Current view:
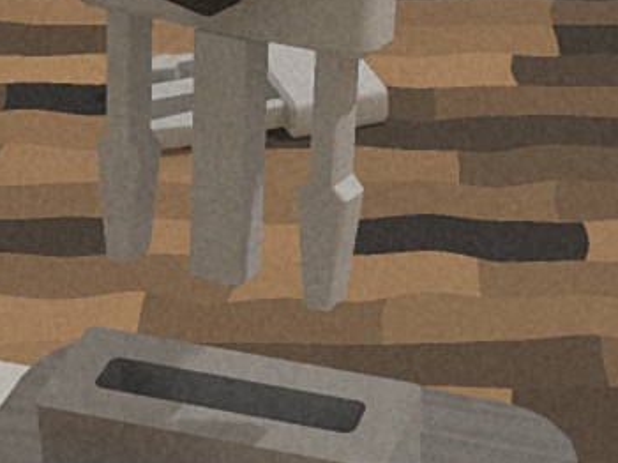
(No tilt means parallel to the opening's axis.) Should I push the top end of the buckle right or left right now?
Left

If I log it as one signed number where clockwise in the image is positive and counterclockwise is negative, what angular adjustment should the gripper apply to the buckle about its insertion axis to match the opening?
-7.9°

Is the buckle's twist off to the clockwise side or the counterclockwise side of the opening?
clockwise

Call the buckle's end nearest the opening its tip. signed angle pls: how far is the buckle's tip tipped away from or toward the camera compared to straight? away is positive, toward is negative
-9.8°

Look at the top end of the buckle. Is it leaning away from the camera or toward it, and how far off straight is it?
Away from the camera, 9.8 degrees
